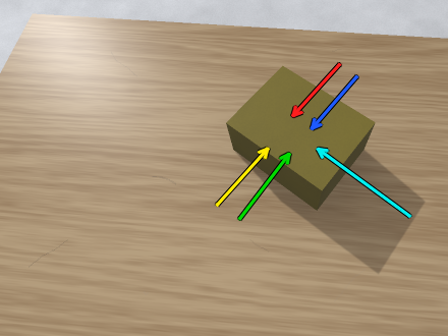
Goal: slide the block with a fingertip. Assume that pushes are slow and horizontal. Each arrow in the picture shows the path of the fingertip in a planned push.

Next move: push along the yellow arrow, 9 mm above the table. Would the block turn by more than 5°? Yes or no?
Yes
